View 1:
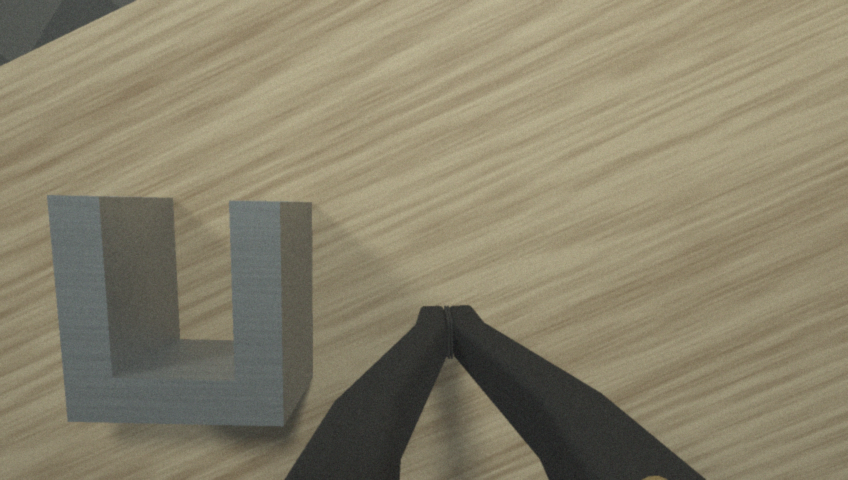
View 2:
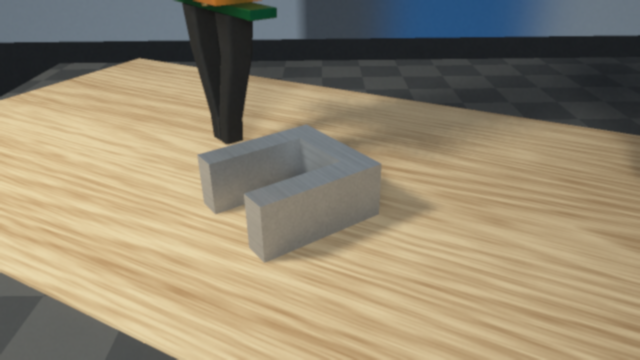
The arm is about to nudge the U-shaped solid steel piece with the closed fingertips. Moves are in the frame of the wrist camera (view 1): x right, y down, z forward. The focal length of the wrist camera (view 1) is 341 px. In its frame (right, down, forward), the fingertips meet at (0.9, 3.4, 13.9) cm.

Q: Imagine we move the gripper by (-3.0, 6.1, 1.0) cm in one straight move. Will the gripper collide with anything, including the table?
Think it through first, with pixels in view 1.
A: Path of the gripper's tip: (446, 322) to (377, 456)
Height above the table: 1.2 cm to 0.8 cm
Nothing is in the way.
Answer: No.

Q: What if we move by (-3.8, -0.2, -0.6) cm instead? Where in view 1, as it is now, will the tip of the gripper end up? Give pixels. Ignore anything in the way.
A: (348, 322)

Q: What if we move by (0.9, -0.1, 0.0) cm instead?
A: (469, 320)

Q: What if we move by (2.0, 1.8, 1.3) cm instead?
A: (489, 356)
